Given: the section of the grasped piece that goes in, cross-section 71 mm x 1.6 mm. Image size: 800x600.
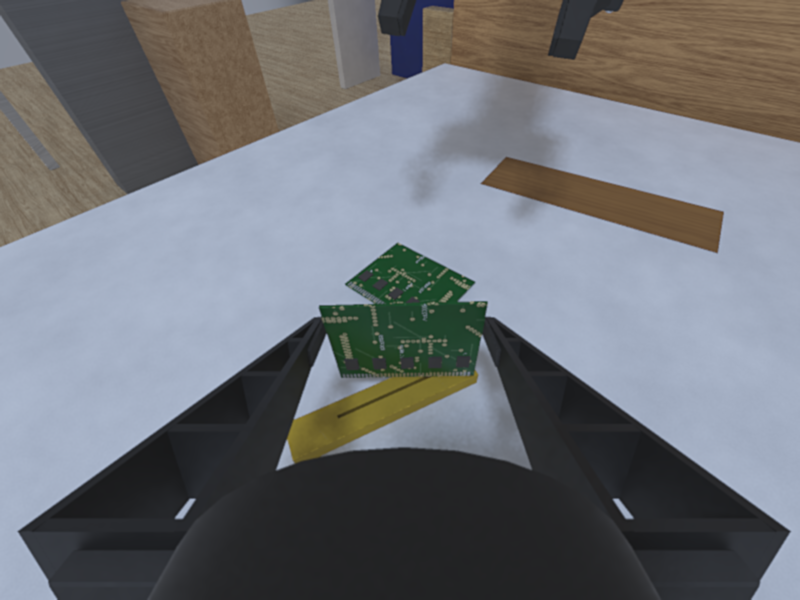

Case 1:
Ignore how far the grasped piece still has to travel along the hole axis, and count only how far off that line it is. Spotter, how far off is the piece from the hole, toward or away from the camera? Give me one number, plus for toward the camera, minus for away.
-6.6 mm
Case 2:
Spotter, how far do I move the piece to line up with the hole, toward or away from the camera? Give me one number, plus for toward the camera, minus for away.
+6.6 mm
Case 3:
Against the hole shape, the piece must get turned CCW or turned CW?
CCW
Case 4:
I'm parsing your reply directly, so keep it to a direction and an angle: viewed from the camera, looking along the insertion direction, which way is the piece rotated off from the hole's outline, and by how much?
clockwise 25.4°
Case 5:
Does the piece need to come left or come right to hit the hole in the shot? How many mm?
Left, 3.2 mm
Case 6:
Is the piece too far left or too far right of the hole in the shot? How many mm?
Right, 3.2 mm
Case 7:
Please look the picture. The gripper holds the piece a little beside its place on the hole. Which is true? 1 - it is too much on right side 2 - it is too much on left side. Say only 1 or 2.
1
